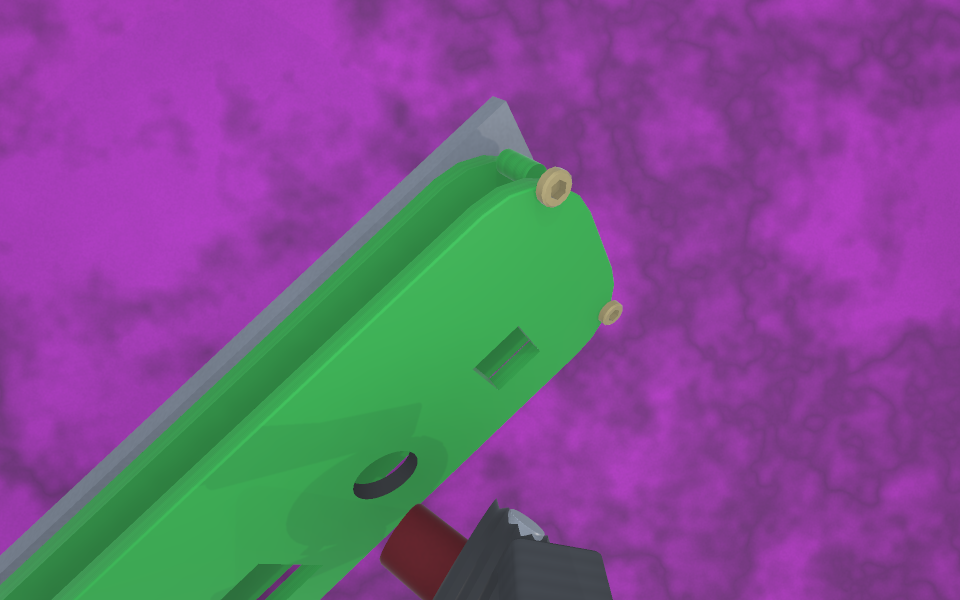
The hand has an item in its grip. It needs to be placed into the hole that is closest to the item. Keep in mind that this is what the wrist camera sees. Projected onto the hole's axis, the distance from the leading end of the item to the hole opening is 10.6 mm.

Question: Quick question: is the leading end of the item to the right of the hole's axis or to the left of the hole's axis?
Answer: left
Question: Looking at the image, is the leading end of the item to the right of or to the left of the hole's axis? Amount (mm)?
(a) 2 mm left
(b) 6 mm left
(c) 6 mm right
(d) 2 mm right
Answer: a
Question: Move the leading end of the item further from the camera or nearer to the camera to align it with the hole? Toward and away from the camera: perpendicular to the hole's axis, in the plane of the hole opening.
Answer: nearer
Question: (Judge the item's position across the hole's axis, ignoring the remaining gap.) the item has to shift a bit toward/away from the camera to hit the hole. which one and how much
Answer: toward, 5 mm
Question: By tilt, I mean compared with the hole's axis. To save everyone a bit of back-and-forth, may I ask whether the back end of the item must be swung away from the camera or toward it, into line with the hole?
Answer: Toward
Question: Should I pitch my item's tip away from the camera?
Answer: Yes.
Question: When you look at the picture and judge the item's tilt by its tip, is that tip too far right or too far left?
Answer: The tip is too far left.
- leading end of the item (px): x=400, y=531
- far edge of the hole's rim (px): x=393, y=490
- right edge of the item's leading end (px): x=419, y=504
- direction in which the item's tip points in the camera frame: [-0.83, -0.46, 0.31]
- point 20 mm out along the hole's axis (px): x=424, y=559
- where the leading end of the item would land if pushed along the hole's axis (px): x=382, y=489
